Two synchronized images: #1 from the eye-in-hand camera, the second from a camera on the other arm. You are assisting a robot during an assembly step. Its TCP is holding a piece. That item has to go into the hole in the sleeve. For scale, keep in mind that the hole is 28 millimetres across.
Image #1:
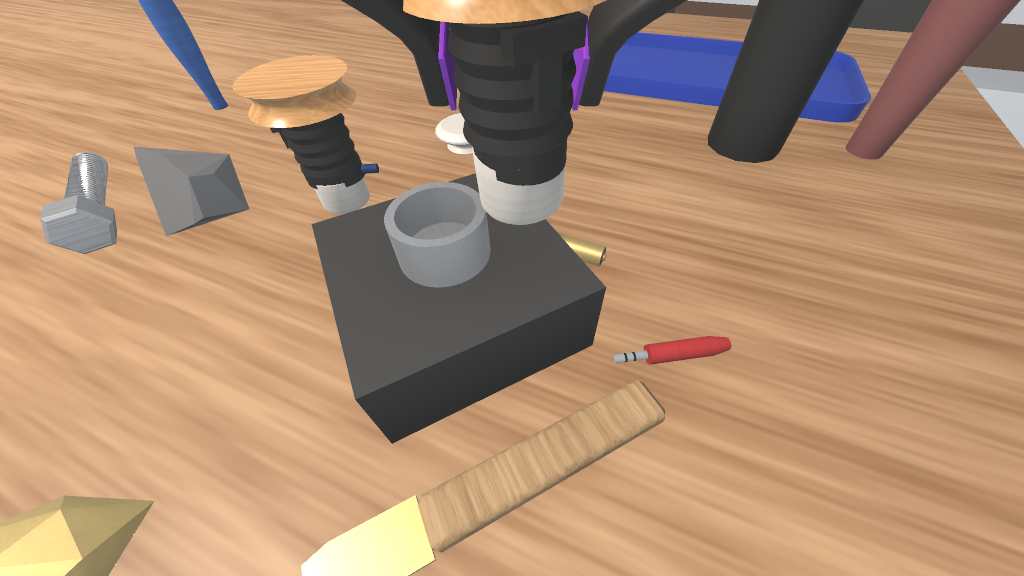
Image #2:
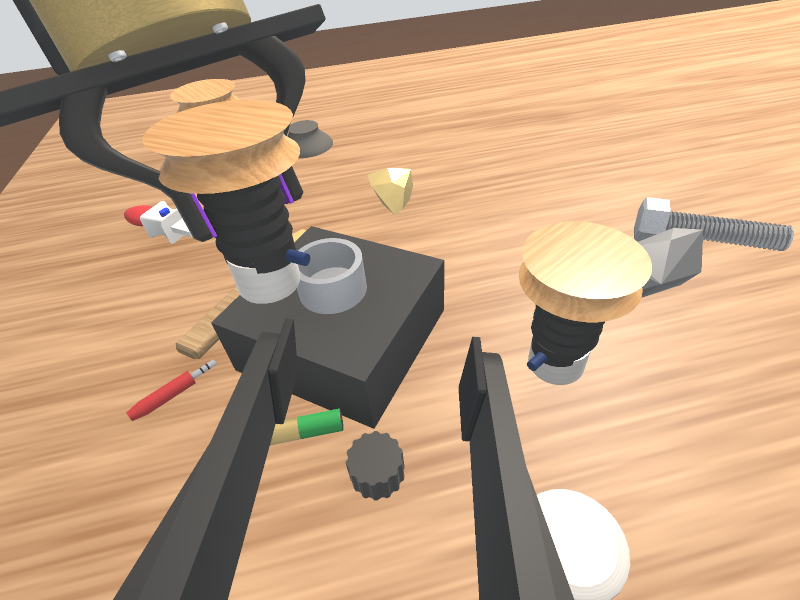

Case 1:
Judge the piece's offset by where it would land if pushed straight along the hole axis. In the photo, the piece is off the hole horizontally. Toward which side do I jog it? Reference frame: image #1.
The left side

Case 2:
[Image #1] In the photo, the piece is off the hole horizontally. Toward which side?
The right side

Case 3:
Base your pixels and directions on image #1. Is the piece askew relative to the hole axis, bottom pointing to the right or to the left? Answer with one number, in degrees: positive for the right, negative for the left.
2

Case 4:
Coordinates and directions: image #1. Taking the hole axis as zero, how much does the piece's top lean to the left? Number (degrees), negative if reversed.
2
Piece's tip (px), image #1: (521, 198)
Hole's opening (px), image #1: (435, 211)
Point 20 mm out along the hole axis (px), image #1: (422, 159)
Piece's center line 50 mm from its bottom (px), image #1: (511, 27)
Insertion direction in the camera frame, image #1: [0.03, 0.65, 0.76]
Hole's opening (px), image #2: (326, 259)
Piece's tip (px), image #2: (270, 284)
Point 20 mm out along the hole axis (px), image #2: (318, 225)
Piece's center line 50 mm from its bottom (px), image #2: (237, 181)
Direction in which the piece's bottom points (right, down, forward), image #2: [0.06, 0.74, 0.67]
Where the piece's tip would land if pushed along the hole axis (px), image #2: (271, 289)
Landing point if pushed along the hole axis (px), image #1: (522, 205)

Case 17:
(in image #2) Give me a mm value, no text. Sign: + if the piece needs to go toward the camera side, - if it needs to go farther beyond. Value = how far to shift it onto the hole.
-10.9

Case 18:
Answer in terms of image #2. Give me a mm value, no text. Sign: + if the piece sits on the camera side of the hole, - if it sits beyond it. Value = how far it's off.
10.9

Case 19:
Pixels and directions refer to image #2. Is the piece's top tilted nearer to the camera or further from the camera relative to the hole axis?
Further

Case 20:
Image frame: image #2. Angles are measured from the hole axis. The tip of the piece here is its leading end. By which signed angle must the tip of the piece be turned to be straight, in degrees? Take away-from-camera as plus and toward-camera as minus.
+2°
